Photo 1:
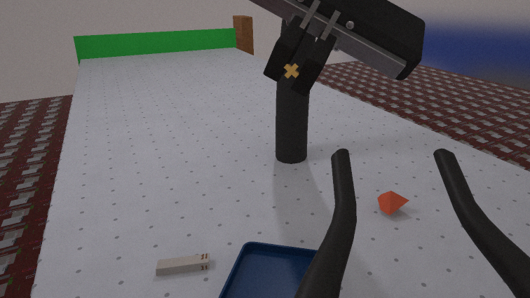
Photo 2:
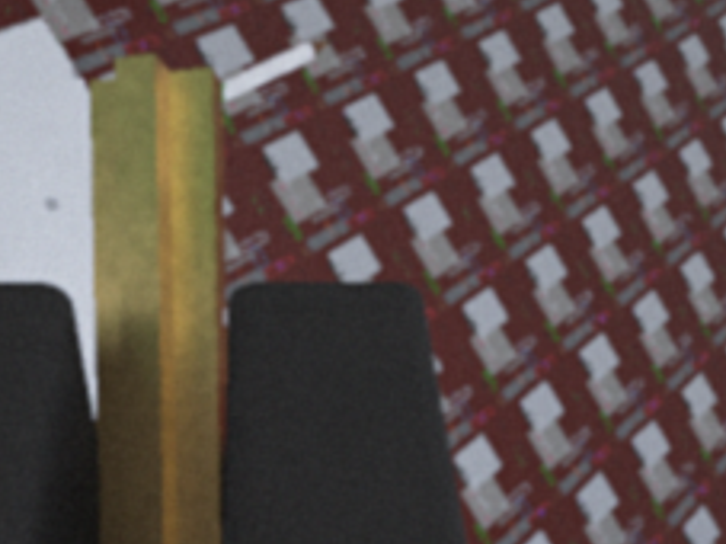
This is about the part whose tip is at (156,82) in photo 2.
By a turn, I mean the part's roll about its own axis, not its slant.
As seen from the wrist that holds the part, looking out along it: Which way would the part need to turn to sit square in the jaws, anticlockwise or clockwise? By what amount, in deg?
13 deg clockwise
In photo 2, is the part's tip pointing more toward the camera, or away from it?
Away
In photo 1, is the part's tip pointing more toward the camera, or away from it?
Toward
